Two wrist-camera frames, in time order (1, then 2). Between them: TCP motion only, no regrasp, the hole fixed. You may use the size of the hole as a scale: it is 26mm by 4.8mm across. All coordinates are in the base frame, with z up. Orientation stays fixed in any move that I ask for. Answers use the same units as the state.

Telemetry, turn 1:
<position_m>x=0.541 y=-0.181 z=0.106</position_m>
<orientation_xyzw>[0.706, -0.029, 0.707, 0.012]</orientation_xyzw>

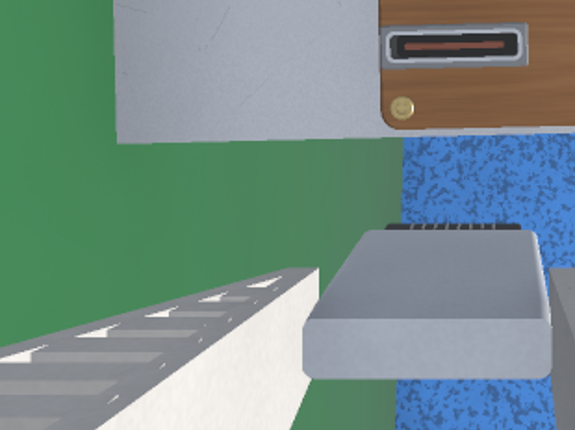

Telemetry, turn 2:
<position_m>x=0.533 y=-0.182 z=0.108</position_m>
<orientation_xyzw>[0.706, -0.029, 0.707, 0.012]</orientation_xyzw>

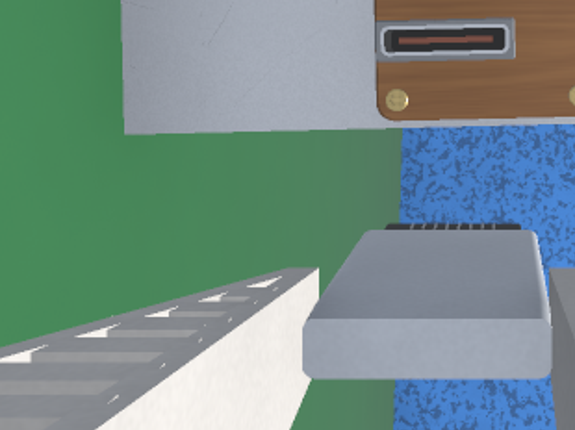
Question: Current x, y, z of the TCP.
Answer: x=0.533 y=-0.182 z=0.108
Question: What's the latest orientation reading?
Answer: [0.706, -0.029, 0.707, 0.012]
